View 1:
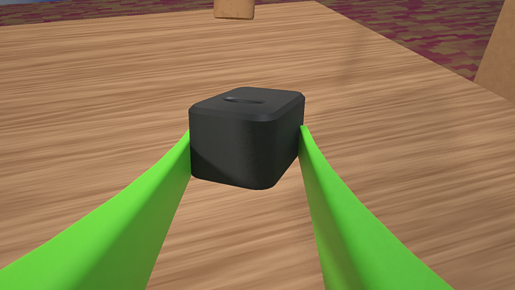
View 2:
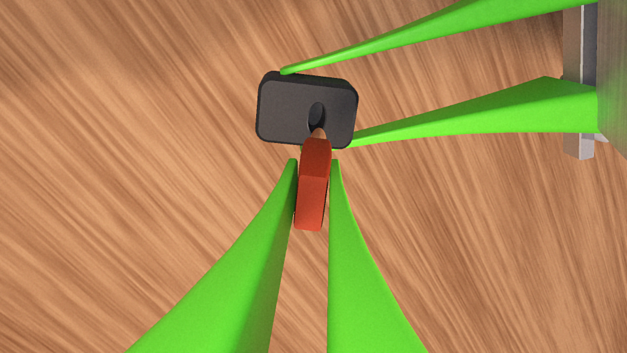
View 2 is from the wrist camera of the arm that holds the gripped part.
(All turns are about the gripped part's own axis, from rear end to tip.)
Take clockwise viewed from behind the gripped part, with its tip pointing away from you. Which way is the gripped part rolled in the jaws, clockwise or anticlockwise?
clockwise
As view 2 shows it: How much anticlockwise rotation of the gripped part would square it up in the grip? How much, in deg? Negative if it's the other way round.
6.3
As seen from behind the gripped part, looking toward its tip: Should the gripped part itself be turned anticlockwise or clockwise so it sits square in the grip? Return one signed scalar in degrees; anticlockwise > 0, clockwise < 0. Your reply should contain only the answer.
6.3
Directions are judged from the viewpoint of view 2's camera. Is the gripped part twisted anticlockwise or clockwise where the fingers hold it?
clockwise
